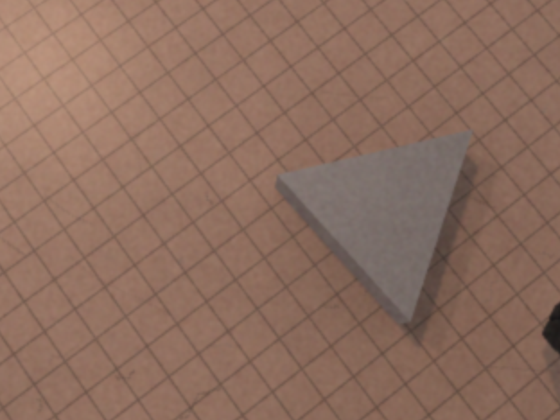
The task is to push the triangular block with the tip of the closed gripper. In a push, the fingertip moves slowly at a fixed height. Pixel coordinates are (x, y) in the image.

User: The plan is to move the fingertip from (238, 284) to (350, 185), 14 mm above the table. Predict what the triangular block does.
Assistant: It slides, and turns clockwise by about 30° (seen from above).
